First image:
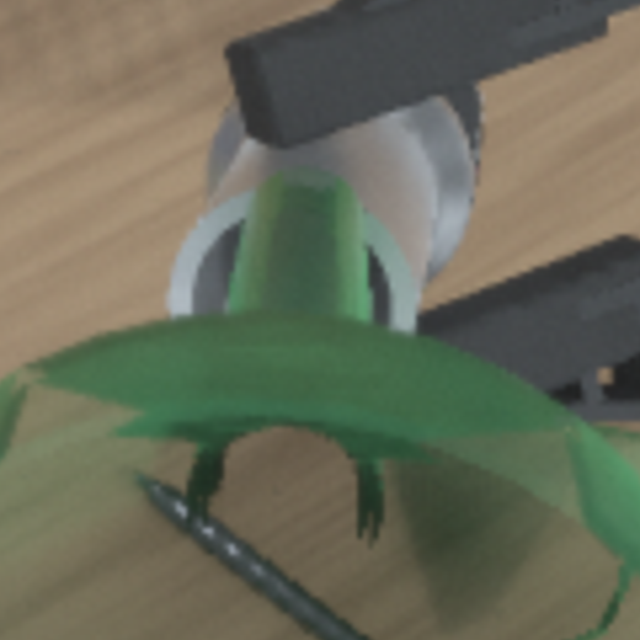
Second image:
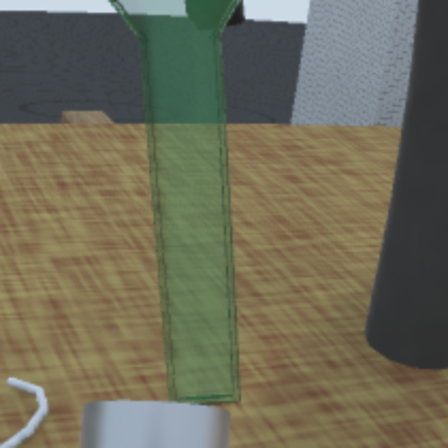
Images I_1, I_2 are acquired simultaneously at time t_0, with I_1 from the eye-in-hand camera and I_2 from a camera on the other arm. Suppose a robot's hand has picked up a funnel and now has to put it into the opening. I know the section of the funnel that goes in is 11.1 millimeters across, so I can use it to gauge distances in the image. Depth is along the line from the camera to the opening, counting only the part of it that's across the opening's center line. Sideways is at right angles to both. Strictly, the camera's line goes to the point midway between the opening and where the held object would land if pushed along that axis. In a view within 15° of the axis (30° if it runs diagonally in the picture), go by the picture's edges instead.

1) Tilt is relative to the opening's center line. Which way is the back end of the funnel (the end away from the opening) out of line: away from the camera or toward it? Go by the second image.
Toward it
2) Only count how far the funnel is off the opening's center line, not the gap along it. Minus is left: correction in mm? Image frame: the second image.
-6.1 mm
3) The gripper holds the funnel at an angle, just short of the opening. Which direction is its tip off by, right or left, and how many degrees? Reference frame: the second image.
Right, 6 degrees
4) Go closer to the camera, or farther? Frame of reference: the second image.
Farther.
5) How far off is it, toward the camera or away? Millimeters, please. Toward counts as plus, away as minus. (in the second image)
+2.8 mm
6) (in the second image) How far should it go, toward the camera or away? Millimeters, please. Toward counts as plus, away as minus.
-2.8 mm
